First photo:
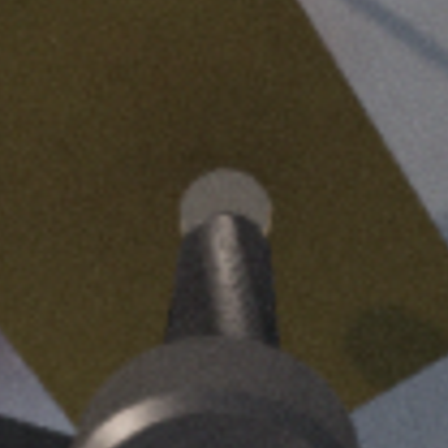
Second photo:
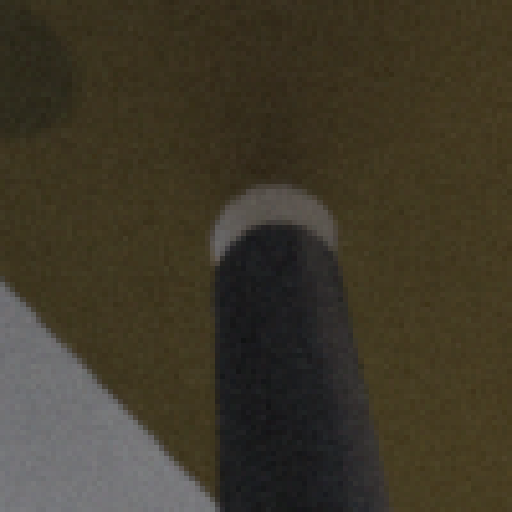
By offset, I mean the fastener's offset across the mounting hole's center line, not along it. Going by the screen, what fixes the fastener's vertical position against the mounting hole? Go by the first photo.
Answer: Bring it higher
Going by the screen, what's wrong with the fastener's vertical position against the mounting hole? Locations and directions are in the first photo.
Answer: It's low
